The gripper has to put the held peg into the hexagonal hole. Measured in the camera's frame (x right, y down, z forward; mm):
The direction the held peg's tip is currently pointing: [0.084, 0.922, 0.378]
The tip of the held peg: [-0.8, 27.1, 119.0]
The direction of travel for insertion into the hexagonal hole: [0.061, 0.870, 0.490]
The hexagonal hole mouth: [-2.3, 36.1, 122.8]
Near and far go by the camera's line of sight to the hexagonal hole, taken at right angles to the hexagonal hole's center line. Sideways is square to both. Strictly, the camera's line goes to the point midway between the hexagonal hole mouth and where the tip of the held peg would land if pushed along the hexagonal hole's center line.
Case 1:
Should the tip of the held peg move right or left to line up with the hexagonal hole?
left

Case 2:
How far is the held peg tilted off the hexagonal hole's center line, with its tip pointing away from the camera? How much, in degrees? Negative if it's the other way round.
-7

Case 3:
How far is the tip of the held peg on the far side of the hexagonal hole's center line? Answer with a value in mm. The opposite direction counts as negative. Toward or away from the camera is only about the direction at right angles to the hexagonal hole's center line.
1

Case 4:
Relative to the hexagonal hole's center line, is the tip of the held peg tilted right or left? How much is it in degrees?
right, 1 degree
